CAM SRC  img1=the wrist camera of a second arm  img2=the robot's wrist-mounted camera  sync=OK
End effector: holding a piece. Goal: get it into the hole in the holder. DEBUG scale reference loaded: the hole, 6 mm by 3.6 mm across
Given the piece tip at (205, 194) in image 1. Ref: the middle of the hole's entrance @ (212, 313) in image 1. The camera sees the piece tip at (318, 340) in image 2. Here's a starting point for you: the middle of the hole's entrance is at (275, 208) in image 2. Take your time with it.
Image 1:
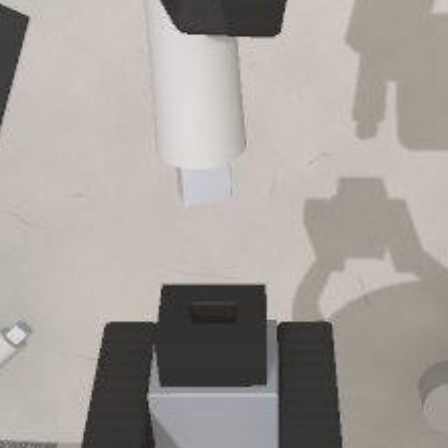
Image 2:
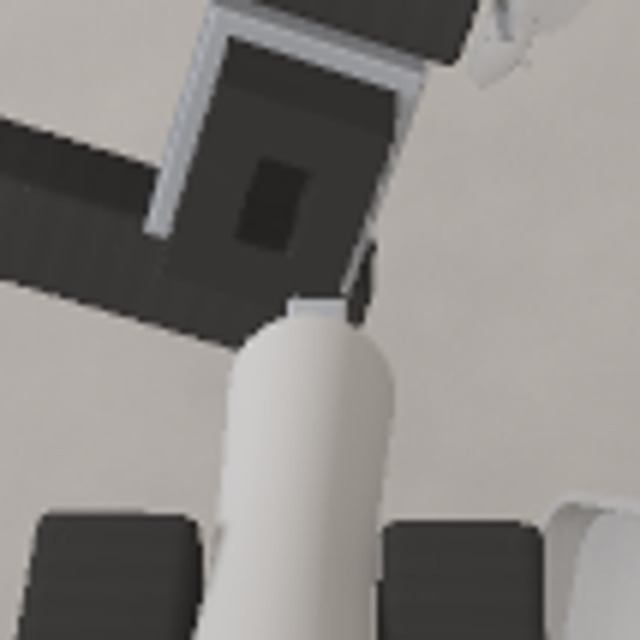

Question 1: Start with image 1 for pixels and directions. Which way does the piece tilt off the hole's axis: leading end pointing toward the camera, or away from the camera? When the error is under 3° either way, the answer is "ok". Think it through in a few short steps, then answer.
If it were straight, the piece would be seen about 55° from end-on
It's seen about 55° from end-on
Its rear end leans 55 - 55 = 0°
Answer: ok
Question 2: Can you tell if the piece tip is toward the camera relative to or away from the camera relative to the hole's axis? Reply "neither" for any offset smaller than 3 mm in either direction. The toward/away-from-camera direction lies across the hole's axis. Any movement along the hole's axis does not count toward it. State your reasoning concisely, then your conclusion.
Image 1: leading end at (205, 194), hole at (212, 313)
Image 2: leading end at (318, 340), hole at (275, 208)
Let g be the gap along the axis, d the offset away from image 1's camera, and s the offset to the right in image 1
s ≈ 0.1 mm
In image 1 it looks 13.9 mm out along the axis: 0.73 g + 0.69 d = 13.9
In image 2 it looks 3.7 mm across the axis (right is positive): 1.0 d - 0.06 s = 3.7
Solving: g = 15.5 mm, d = 3.7 mm
Answer: away
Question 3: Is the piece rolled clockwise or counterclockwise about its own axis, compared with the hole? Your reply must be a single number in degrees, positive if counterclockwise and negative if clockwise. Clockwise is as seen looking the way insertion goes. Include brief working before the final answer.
Across its leading end, its midline runs from (181, 199) to (228, 190)
Matched to the hole, that would run from (180, 195) to (229, 194)
So it's rolled about 18° counterclockwise
Answer: 18
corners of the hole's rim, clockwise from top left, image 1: (189, 303), (236, 303), (235, 323), (187, 323)
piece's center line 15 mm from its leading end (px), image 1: (195, 76)
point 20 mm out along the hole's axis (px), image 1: (203, 181)
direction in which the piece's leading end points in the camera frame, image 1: [0.01, 0.70, 0.71]
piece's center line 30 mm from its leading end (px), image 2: (286, 631)
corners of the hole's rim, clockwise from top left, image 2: (261, 157), (316, 175), (288, 257), (234, 240)
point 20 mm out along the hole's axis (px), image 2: (250, 360)
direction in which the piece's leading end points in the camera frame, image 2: [-0.01, -0.56, 0.83]
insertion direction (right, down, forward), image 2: [0.00, -0.57, 0.82]
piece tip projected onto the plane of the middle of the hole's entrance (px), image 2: (331, 223)
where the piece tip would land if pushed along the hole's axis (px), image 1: (211, 293)
